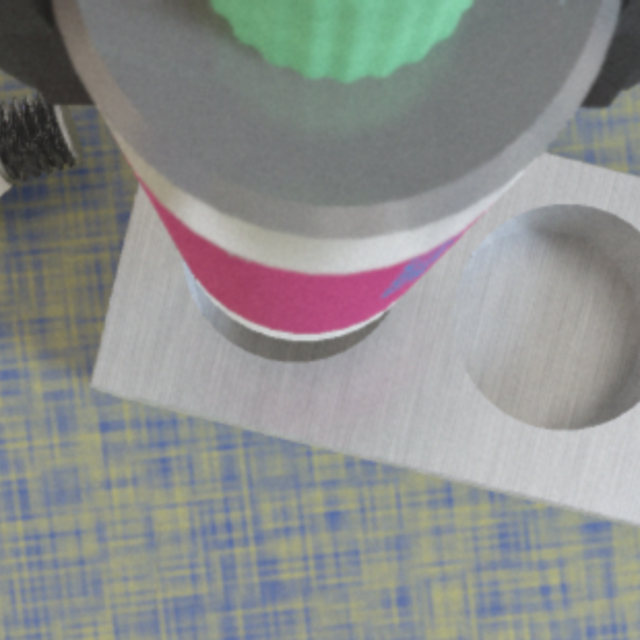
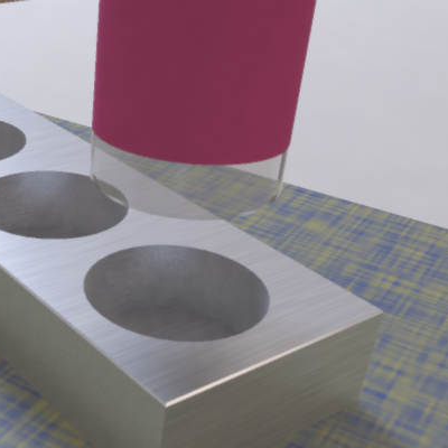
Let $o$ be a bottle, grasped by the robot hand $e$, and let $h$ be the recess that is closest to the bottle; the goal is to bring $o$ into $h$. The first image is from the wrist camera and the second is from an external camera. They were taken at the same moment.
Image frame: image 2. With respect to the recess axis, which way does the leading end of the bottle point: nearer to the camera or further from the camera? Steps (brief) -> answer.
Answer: If it were straight, the bottle would be seen about 66° from end-on
It's seen about 70° from end-on
Its back end leans 70 - 66 = 4° further from the camera, so its leading end points nearer to the camera
Answer: nearer
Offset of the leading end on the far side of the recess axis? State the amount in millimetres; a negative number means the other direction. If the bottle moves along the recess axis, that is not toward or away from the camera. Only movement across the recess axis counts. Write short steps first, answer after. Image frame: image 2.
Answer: Image 2: leading end at (183, 185), recess at (176, 288)
Image 1: leading end at (303, 212), recess at (295, 248)
Let g be the gap along the axis, d the offset away from image 2's camera, and s the offset to the right in image 2
s ≈ -1.2 mm
In image 2 it looks 24.1 mm out along the axis: 0.86 g + 0.51 d = 24.1
In image 1 it looks 6.0 mm out along the axis: 0.24 g - 0.84 d - 0.49 s = 6.0
Solving: g = 27.2 mm, d = 1.3 mm
Answer: 1.3
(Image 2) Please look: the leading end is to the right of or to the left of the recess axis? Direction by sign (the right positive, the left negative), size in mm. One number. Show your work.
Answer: Leading end at (183, 185), recess at (176, 288)
Gap along the axis ≈ 27.2 mm
Pushed straight in, it lands at (171, 285)
Its miss has a component of 4.7 px to the left
Scale that way ≈ 4.0 px/mm
Offset = 4.7 / 4.0 = 1.2 mm
Answer: -1.2
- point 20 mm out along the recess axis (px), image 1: (294, 221)
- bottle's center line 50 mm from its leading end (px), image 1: (317, 106)
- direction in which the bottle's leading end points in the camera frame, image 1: [-0.04, -0.08, 1.00]
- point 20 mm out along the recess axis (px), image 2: (184, 216)
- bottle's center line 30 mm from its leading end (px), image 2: (199, 53)
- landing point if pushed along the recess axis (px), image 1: (303, 251)
